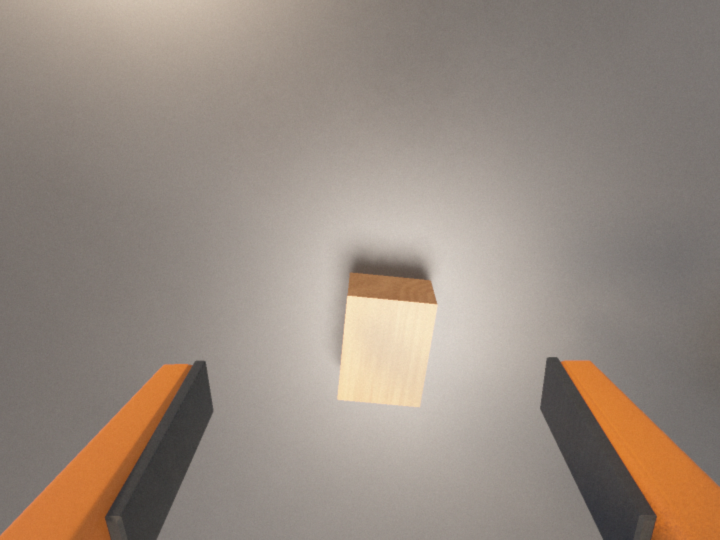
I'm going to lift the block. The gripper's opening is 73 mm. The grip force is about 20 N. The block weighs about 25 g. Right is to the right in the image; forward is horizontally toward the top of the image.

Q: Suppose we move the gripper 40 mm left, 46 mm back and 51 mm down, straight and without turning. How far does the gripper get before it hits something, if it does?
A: All the way

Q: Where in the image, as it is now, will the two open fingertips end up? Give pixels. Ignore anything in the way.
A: [151, 411] and [361, 409]

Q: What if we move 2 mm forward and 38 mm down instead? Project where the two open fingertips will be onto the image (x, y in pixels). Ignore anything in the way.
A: [247, 301] and [502, 298]

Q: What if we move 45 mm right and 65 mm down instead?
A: [400, 274] and [619, 270]
